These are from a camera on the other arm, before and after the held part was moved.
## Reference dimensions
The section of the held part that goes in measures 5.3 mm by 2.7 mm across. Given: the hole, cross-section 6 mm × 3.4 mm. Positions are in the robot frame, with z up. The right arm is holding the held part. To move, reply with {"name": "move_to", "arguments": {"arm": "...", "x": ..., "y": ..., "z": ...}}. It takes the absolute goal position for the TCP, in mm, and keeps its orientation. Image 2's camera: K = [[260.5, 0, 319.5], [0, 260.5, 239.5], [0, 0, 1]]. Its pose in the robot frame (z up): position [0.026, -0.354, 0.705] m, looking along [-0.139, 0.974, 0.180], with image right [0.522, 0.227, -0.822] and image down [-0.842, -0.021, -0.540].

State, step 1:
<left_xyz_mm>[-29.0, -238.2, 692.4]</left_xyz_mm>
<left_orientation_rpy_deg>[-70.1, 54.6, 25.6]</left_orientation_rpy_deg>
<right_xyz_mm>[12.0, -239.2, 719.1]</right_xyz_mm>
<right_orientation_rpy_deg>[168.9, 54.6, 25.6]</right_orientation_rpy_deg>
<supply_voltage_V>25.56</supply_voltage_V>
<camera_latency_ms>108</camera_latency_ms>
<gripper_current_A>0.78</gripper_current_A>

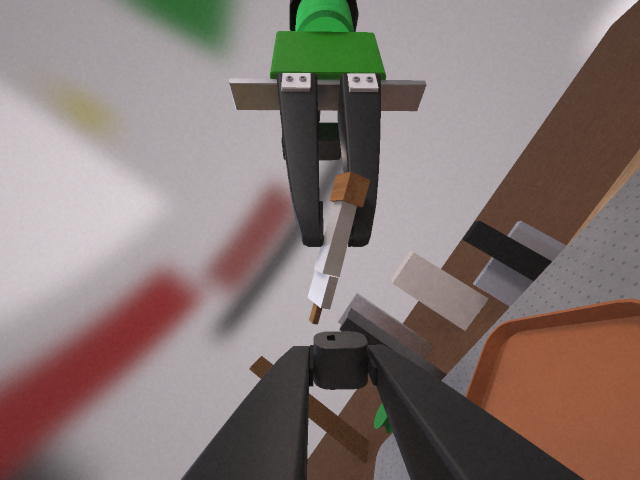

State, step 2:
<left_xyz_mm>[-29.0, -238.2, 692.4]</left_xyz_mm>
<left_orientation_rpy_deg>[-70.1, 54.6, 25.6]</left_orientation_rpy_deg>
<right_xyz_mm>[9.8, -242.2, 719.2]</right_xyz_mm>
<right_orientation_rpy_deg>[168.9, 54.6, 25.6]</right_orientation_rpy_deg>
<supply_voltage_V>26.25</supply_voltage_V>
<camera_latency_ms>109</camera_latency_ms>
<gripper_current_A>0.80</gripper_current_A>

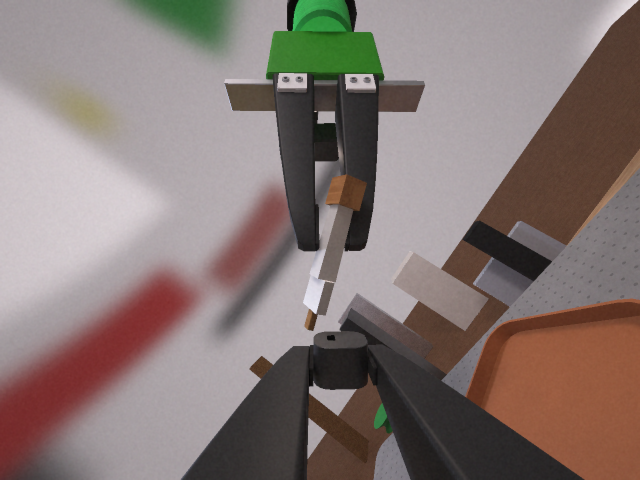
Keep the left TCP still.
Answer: {"name": "move_to", "arguments": {"arm": "left", "x": -29.0, "y": -238.2, "z": 692.4}}
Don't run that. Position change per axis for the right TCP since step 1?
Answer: [-2.2, -3.0, 0.1]
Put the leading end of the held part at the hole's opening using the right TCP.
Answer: {"name": "move_to", "arguments": {"arm": "right", "x": 13.2, "y": -244.1, "z": 709.1}}
